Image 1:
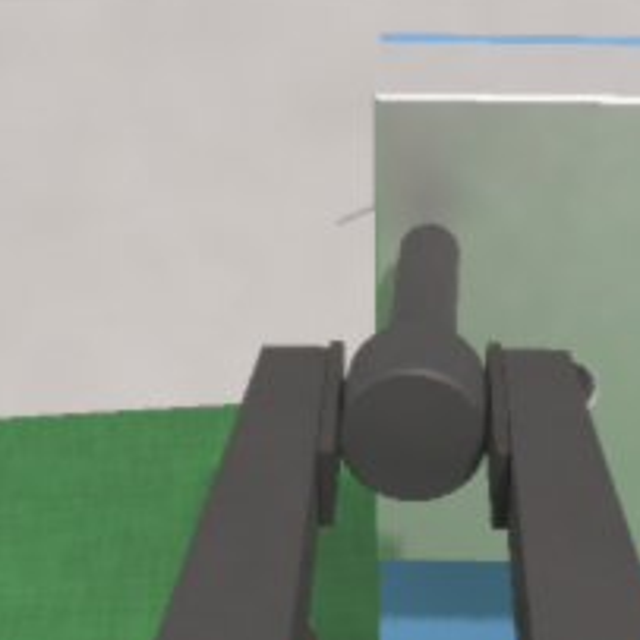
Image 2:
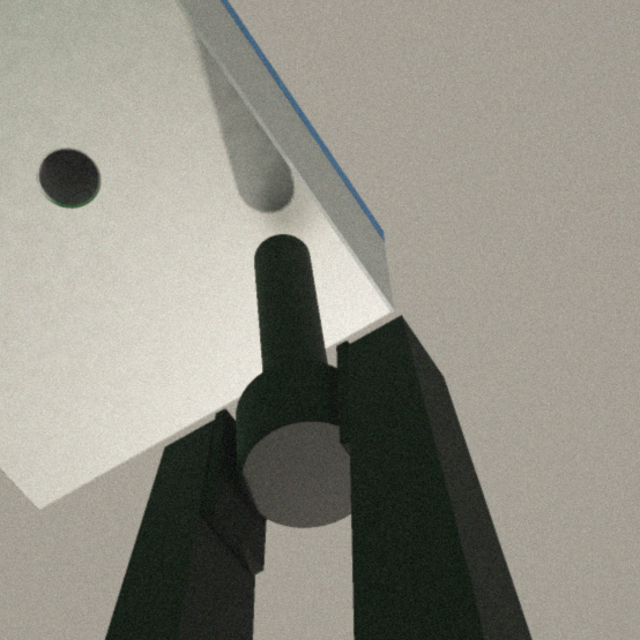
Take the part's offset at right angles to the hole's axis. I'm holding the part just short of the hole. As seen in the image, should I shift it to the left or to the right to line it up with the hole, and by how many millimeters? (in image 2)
To the left, 33 mm
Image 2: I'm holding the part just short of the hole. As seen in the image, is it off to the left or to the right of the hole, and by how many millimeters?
To the right, 33 mm
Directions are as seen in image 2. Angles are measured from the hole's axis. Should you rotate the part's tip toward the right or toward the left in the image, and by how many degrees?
Toward the right, 4°
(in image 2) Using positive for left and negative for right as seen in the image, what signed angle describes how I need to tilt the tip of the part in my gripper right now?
-4°
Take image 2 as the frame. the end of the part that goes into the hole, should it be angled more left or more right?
right
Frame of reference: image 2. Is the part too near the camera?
No
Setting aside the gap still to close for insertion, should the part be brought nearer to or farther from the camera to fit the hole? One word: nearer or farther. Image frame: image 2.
nearer
